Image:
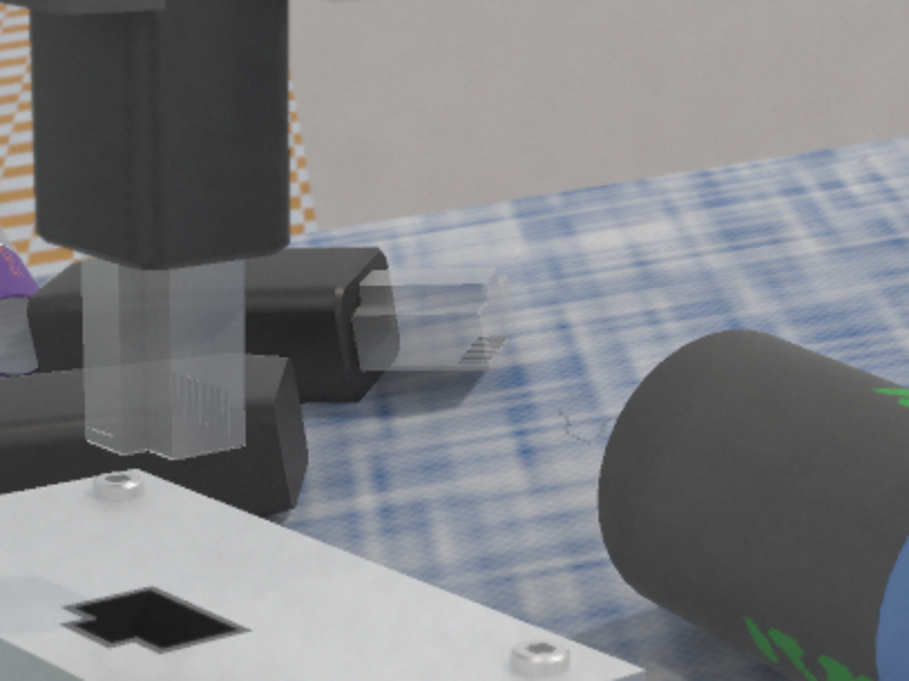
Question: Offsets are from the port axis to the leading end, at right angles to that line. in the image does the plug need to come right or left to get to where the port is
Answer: left
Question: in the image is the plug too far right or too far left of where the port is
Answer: too far right
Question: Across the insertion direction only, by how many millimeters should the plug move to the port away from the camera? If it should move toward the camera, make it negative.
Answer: -5 mm
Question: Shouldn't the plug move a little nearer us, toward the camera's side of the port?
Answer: Yes
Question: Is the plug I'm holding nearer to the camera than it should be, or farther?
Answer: It's farther than it should be.
